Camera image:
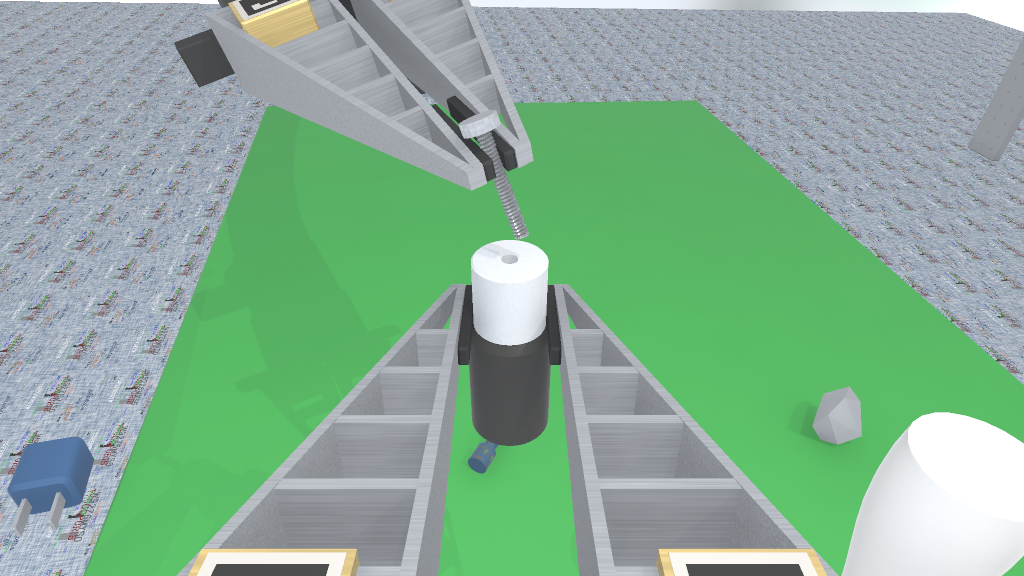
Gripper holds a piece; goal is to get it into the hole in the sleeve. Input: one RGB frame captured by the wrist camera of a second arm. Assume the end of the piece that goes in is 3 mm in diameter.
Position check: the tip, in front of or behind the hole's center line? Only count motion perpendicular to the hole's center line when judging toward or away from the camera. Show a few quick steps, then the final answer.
Tip at [522, 236], hole at [509, 259]
Gap along the axis ≈ 6.3 mm
Pushed straight in, it lands at [521, 263]
Its miss has a component of 3.8 px toward the viewer
Scale that way ≈ 2.74 px/mm
Offset = 3.8 / 2.74 = 1.4 mm
Final answer: In front
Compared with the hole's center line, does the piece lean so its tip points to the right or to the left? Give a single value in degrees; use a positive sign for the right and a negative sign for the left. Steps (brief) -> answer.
Tip at [522, 236]
20 mm back along its center line: [485, 138]
If it were straight, that would be at [523, 137]
The difference has a component of 38.5 px to the left
At about 5.64 px/mm, that's 38.5 / 5.64 = 6.8 mm
Its tail end leans asin(6.8 / 20) = 20° that way, so its tip points to the right
Final answer: 20
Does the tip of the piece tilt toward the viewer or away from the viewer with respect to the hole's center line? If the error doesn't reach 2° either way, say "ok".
Toward
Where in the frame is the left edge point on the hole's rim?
[501, 259]
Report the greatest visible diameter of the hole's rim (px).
17 px
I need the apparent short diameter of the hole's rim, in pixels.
9 px
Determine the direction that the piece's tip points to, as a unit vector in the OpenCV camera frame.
[0.34, 0.85, 0.41]
